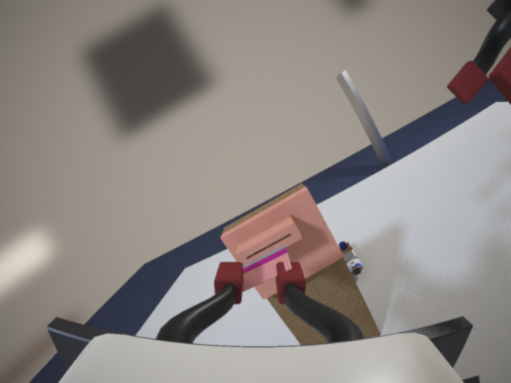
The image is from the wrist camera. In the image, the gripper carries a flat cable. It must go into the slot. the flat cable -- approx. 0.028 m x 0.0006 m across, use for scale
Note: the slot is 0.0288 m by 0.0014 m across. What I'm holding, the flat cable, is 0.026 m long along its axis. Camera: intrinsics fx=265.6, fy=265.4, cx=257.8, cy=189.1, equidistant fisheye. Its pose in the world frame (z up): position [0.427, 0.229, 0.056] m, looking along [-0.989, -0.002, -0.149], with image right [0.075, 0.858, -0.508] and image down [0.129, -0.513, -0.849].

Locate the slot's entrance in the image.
(268, 247)
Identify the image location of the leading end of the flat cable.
(260, 257)
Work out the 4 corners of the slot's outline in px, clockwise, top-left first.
(245, 257), (290, 233), (291, 235), (247, 259)
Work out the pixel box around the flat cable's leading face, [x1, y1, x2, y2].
[236, 244, 284, 269]
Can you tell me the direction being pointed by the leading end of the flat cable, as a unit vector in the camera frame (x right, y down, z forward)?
[-0.01, -0.18, 0.98]
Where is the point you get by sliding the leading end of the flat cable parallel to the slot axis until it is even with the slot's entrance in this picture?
(259, 244)
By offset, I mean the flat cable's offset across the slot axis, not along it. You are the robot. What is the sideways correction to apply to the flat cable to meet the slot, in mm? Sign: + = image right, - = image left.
+4.7 mm
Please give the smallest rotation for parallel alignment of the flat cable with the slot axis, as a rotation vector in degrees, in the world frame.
[0, -1, 0]
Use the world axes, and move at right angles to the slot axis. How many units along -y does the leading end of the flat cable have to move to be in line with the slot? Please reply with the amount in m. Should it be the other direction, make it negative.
-0.0032
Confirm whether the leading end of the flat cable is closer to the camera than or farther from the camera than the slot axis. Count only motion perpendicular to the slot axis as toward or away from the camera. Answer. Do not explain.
Closer
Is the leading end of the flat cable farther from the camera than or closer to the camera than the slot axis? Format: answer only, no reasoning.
Closer
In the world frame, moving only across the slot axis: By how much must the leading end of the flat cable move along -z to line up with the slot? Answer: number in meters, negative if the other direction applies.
+0.0040
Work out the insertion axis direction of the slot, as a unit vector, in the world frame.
[-1.00, 0.09, 0.00]
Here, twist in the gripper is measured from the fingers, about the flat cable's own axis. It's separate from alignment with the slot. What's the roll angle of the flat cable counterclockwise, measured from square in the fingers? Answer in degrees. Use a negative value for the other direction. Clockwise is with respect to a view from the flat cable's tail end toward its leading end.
+29
